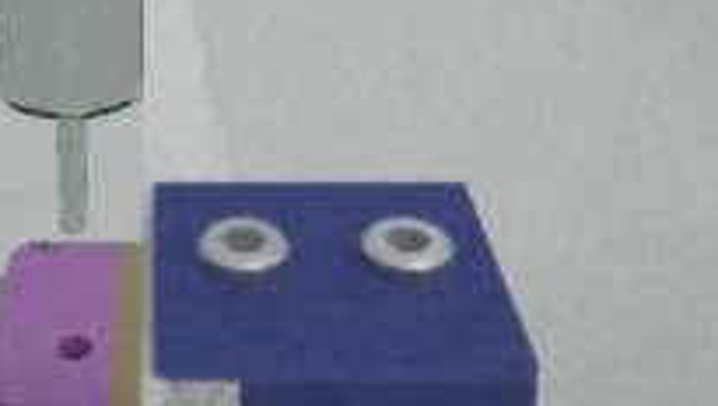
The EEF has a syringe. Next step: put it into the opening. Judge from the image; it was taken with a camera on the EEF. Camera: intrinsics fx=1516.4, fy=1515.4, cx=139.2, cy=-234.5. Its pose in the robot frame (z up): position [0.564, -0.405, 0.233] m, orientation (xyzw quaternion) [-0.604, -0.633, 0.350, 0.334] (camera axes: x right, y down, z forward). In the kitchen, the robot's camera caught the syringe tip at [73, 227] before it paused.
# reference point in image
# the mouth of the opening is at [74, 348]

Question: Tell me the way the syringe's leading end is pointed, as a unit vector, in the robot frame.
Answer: [0.32, 0.02, -0.95]
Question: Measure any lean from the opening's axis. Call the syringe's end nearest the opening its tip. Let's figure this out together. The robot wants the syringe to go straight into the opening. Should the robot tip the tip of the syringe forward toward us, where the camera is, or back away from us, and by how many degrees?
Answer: Back away from us, 3 degrees.
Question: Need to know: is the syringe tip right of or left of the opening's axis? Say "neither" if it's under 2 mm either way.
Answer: neither
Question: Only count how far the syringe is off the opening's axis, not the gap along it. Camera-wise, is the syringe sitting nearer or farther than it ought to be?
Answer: farther
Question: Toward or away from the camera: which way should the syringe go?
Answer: Toward the camera
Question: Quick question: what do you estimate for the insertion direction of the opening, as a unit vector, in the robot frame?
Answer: [0.27, 0.01, -0.96]
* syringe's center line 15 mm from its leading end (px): [71, 107]
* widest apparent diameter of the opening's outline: 38 px
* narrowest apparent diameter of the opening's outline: 24 px
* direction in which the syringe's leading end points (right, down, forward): [0.00, 0.97, 0.23]
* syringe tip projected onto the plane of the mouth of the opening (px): [74, 326]
